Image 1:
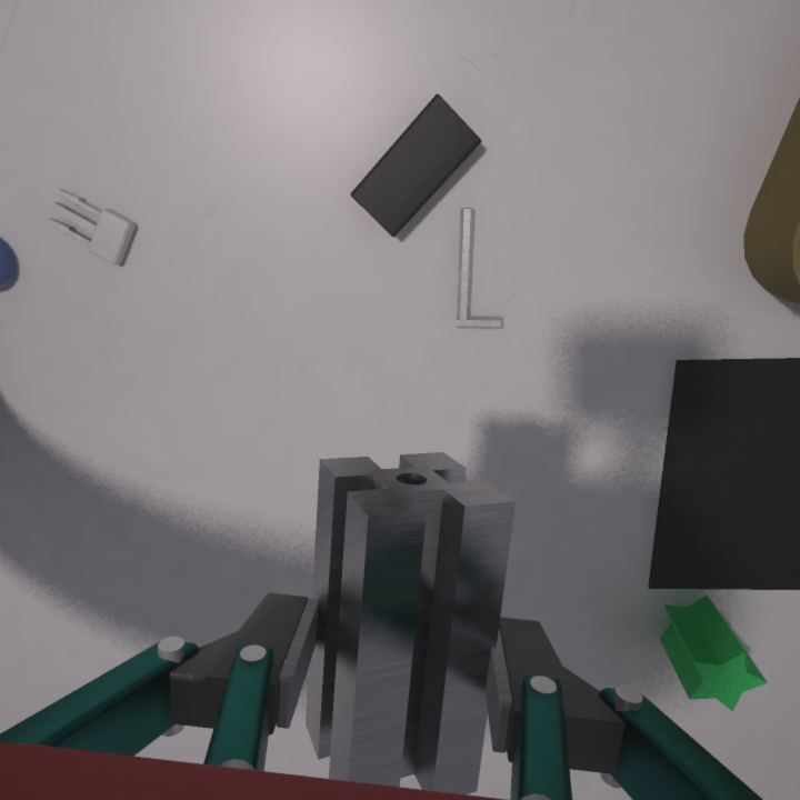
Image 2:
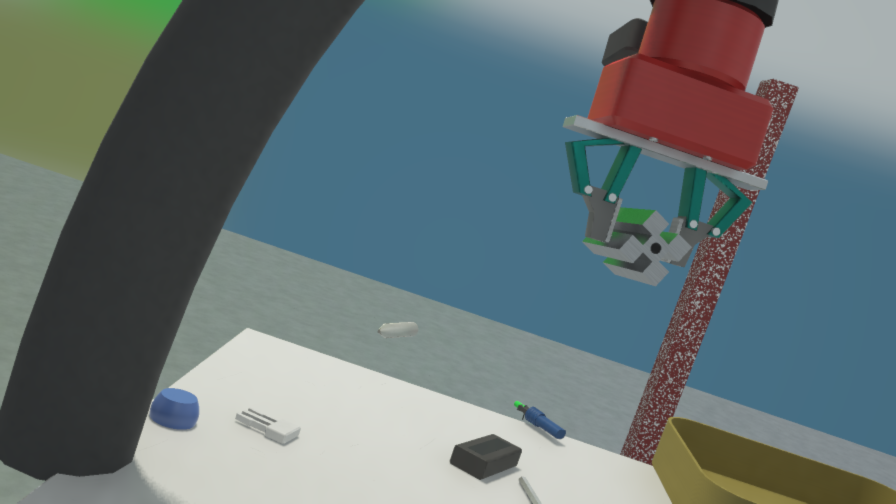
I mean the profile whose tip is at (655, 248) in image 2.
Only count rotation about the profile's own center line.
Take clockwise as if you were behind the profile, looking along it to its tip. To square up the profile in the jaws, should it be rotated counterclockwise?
No

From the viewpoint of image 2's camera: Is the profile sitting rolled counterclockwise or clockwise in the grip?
Clockwise
